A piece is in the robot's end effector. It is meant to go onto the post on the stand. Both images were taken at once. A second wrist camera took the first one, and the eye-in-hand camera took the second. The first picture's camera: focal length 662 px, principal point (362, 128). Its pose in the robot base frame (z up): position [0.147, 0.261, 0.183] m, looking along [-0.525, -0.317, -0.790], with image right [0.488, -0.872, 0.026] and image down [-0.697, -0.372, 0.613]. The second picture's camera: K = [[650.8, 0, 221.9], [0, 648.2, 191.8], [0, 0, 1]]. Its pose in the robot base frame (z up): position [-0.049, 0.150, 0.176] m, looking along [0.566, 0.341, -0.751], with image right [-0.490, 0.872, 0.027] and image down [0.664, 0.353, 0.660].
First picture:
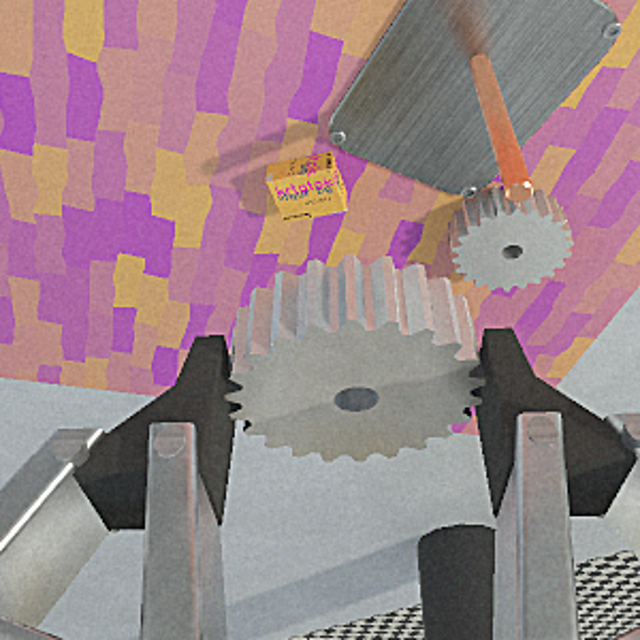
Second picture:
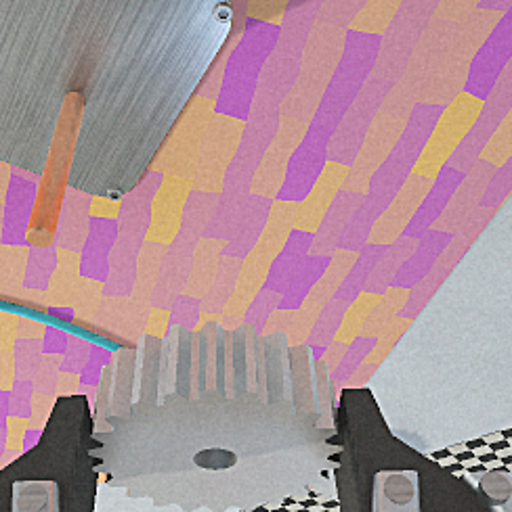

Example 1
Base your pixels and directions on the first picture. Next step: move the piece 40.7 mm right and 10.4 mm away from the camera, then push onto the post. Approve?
Yes. It's already straight, so go ahead.
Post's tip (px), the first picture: (520, 193)
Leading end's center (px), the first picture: (353, 334)
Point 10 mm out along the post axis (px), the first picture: (529, 223)
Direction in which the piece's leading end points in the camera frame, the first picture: [-0.05, -0.61, 0.79]
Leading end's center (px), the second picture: (215, 392)
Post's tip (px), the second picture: (38, 239)
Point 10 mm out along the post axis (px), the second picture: (30, 270)
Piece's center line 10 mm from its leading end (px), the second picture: (215, 440)
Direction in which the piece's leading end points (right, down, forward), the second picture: [0.00, -0.66, 0.75]
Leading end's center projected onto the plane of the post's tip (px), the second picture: (212, 243)
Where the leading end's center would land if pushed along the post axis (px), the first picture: (351, 189)

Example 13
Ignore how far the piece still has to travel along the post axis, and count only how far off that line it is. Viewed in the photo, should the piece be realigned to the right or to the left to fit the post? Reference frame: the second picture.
Left
